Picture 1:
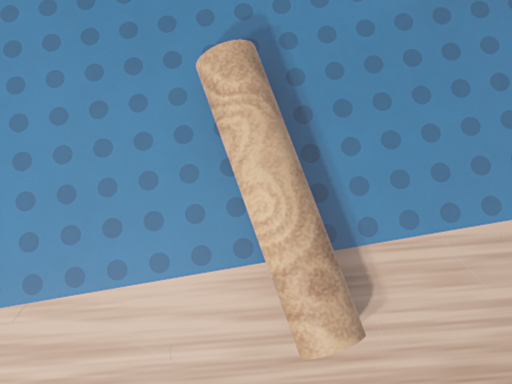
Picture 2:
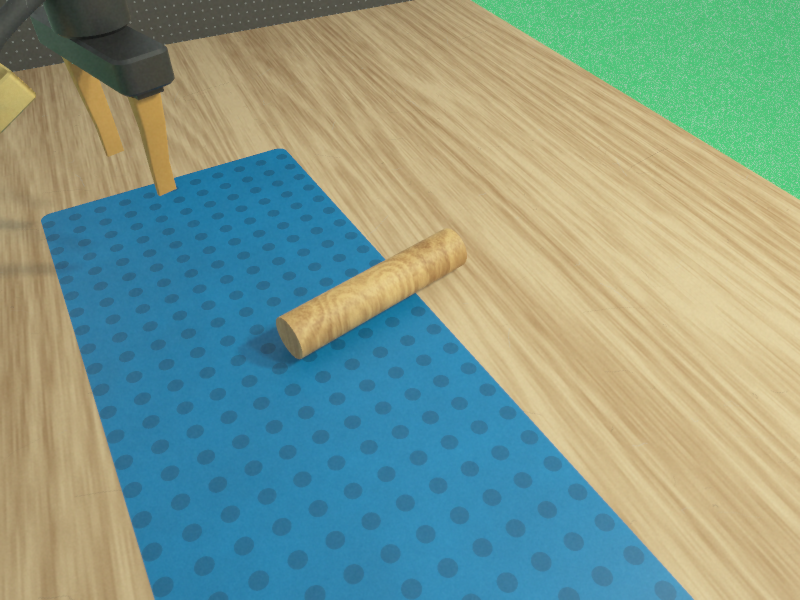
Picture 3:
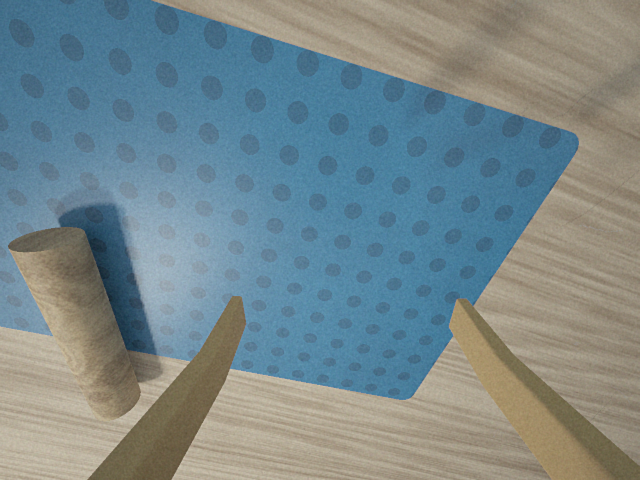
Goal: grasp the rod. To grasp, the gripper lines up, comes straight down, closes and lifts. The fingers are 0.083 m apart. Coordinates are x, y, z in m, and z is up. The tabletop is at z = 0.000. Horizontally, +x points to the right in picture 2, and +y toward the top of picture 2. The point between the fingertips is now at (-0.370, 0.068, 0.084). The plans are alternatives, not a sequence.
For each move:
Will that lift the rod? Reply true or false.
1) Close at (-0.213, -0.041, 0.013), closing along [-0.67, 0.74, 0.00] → true
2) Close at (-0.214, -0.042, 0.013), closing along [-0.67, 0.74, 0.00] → true
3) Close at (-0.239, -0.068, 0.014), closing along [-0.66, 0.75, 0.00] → true
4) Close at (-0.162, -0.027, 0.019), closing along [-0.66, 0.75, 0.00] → true
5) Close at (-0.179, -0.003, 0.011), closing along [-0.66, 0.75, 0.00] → true
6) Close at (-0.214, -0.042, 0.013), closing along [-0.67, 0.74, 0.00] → true
